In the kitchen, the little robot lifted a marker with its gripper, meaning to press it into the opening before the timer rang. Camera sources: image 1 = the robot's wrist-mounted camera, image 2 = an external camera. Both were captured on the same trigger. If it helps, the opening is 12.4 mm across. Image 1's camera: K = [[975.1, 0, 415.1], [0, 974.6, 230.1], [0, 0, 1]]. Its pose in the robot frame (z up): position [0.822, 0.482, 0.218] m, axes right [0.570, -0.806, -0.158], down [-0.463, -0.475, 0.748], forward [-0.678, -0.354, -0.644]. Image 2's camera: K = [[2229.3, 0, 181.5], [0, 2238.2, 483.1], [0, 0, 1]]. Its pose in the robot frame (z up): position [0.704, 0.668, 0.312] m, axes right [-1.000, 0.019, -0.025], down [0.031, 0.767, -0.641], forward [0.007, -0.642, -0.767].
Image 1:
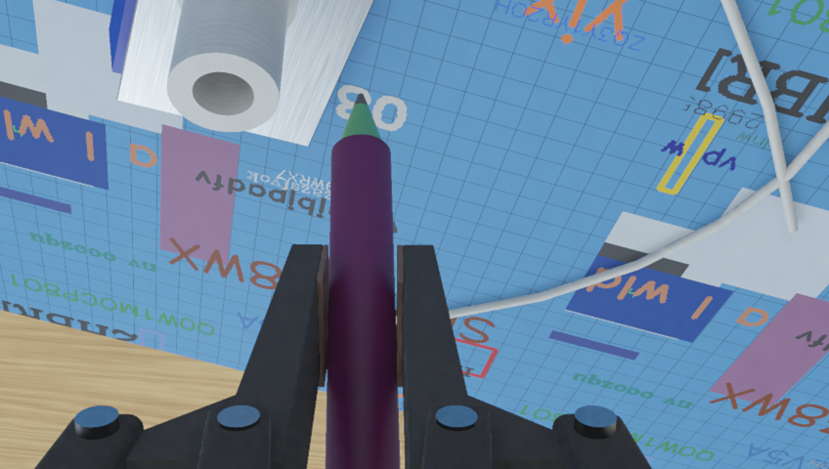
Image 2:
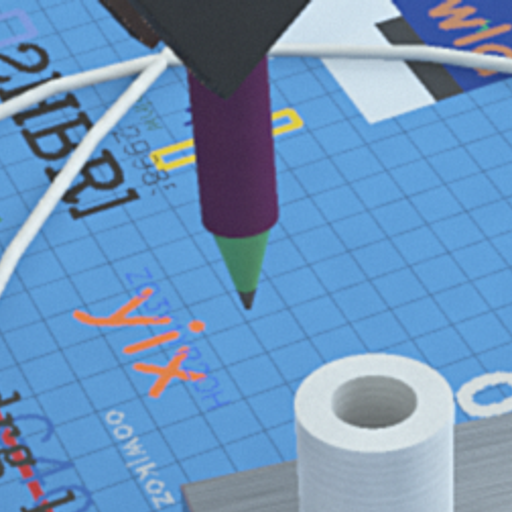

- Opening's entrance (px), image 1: [223, 94]
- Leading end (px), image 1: [360, 95]
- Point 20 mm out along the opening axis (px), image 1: [212, 169]
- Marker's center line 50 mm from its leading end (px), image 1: [361, 305]
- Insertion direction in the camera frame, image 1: [-0.01, -0.80, 0.60]
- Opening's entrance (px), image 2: [373, 401]
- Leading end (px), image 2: [248, 307]
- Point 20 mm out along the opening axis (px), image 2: [371, 285]
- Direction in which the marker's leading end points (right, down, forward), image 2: [0.09, 0.77, 0.63]
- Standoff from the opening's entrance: 2 mm
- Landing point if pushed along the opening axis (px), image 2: [248, 318]
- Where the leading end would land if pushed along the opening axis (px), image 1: [361, 88]

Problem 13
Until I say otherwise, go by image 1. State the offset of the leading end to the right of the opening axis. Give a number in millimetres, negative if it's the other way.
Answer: 27

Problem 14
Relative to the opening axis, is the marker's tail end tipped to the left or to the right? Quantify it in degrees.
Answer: Right, 1.3°

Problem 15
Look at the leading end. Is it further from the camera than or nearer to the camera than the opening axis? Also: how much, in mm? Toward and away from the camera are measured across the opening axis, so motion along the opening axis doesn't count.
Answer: Nearer, 6 mm

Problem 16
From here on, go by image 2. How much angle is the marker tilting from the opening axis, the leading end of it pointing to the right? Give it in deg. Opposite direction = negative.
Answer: 1.1

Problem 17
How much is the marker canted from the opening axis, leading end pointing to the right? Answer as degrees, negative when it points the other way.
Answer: 1.1

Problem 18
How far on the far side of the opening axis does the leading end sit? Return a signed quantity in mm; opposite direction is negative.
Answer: 22

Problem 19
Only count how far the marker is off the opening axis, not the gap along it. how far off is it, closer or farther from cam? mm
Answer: farther, 22 mm
